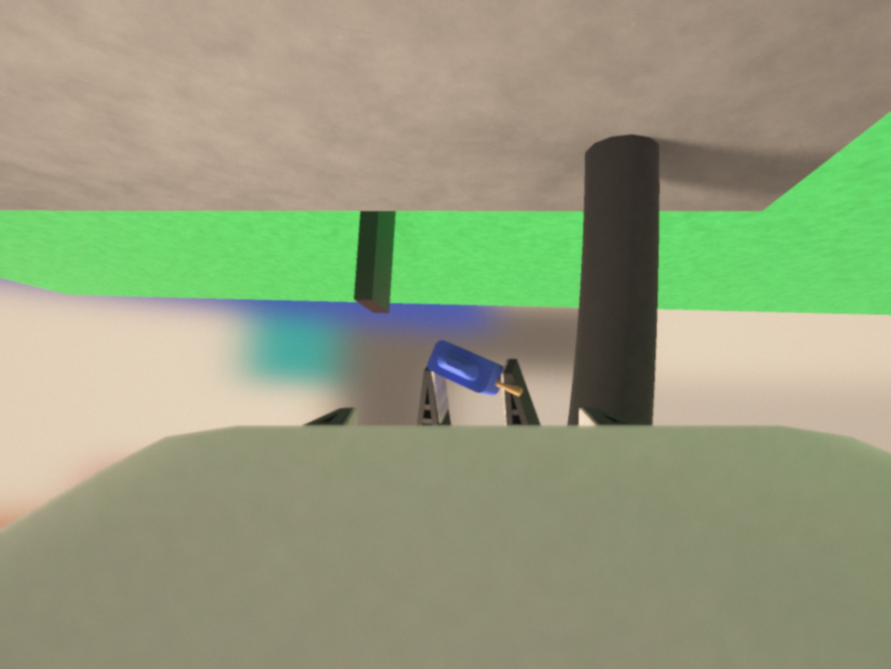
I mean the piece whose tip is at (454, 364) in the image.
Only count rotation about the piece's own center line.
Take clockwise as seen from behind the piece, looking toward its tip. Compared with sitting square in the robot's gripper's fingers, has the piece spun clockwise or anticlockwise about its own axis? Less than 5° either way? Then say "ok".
anticlockwise

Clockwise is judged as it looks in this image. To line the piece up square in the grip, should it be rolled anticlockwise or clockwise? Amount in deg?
anticlockwise, 22°

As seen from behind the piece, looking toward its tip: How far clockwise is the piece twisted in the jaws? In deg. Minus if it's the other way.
-22

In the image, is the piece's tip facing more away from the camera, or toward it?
toward

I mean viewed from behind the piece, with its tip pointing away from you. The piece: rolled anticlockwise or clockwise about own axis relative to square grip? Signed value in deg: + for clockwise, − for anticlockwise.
-22
